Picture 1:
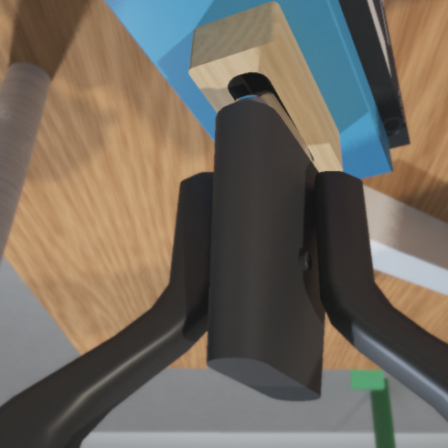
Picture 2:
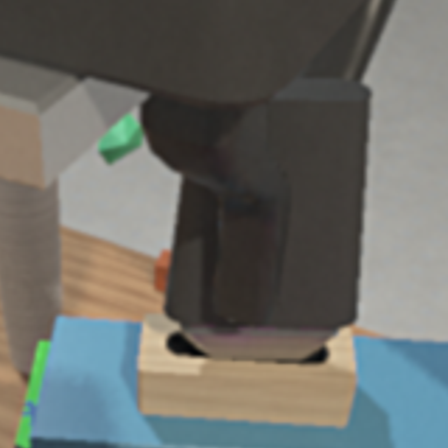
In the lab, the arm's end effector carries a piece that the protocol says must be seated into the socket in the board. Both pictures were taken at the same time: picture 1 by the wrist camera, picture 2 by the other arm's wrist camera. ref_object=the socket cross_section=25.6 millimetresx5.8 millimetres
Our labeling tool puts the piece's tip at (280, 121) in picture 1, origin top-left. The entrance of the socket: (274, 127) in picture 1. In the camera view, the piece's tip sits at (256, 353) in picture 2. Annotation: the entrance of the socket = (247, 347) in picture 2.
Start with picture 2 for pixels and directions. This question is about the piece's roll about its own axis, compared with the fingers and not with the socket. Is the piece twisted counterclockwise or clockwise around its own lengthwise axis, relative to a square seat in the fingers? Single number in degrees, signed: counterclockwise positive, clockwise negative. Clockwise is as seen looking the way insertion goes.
25
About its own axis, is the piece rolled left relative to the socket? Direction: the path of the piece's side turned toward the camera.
No
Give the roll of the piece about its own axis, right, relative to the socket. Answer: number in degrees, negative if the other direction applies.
3
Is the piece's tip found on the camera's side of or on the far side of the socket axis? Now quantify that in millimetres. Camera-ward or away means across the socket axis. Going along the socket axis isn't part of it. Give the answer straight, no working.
2 mm to the camera's side
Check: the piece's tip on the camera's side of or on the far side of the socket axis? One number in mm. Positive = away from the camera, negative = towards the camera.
-2
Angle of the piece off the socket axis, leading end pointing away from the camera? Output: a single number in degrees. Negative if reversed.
-3
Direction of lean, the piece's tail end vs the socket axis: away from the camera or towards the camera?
Away
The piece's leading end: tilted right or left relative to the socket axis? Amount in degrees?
1 degree right
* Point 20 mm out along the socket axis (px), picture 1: (275, 228)
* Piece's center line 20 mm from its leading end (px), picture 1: (275, 226)
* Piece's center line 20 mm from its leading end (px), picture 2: (267, 242)
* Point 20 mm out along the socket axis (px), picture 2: (259, 241)
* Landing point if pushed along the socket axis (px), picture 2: (256, 354)
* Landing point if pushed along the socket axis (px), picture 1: (280, 119)
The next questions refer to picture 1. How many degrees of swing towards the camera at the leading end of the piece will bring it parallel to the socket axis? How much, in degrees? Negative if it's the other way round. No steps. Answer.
-2
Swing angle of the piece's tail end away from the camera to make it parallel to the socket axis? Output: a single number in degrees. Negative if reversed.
-2
